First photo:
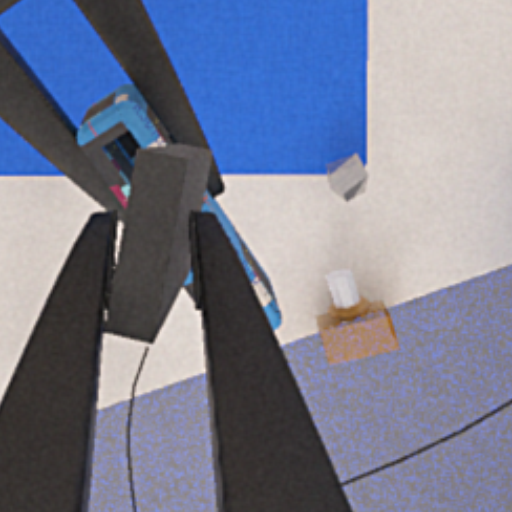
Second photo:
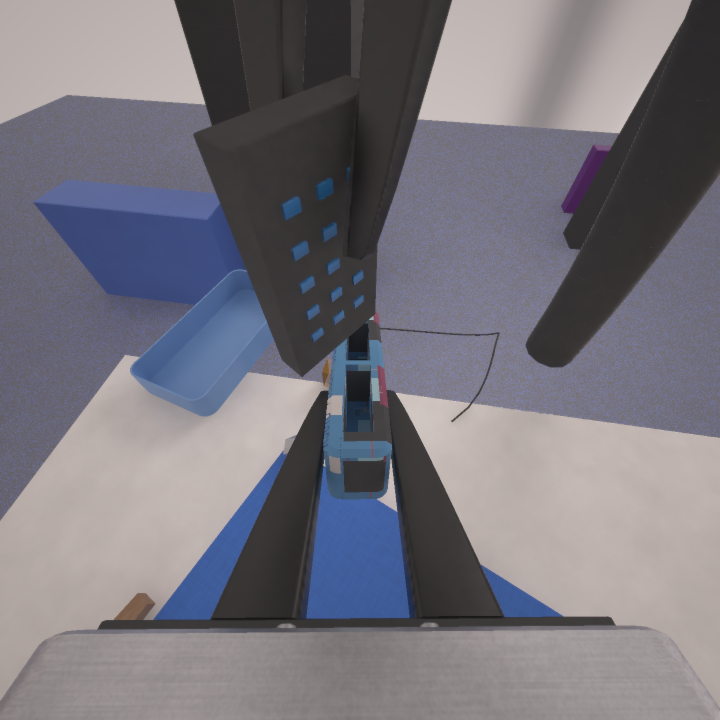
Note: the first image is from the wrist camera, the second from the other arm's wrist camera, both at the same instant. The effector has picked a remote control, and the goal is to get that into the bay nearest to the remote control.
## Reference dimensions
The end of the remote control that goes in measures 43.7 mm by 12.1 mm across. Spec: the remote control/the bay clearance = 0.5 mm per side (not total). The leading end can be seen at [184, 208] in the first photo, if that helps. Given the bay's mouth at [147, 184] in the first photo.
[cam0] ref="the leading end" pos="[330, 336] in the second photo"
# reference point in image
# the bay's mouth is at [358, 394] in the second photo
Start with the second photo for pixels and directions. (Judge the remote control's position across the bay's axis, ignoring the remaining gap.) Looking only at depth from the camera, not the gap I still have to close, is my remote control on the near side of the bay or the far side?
It's on the far side.

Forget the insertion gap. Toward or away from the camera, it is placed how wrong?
Too far away from the camera

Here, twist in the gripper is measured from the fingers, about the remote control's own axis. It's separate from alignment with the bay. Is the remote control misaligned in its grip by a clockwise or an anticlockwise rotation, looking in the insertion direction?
Clockwise

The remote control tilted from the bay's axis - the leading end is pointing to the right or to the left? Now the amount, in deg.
right, 2°

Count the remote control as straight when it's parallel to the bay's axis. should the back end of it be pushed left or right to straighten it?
right

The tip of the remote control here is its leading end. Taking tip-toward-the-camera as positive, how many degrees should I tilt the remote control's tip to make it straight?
19 degrees

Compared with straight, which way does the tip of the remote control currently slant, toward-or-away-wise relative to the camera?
Away from the camera

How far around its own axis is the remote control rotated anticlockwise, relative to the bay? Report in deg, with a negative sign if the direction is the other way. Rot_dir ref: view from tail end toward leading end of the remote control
-43
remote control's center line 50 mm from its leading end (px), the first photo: [164, 228]
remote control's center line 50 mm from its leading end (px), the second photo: [315, 232]
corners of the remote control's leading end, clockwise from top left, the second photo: [282, 360], [355, 301], [375, 314], [302, 377]
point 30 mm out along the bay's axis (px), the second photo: [358, 340]
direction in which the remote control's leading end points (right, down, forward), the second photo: [0.02, 0.56, 0.83]
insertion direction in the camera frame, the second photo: [0.00, 0.79, 0.61]
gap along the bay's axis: 28.2 mm
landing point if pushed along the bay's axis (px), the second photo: [333, 386]
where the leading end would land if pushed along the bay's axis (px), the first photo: [181, 180]

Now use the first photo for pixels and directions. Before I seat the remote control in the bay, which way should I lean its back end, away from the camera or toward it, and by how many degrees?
Away from the camera, by 17 degrees.

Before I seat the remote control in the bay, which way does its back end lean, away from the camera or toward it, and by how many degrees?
Toward the camera, by 17 degrees.
